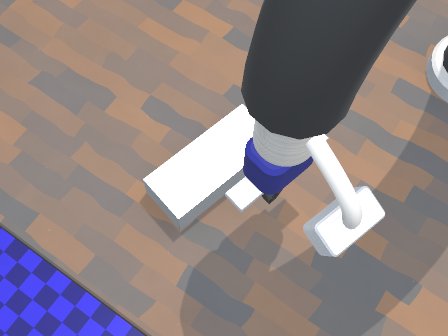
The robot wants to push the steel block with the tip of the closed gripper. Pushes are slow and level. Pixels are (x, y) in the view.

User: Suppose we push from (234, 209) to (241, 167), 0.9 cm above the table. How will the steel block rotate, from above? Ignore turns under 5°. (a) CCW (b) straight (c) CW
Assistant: a
